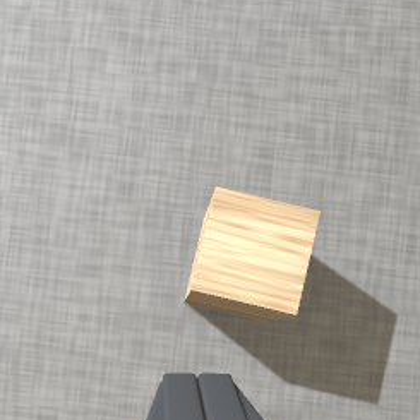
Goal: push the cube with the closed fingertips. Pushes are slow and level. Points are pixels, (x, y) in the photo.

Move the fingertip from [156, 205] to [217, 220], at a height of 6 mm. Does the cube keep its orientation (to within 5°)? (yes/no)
no
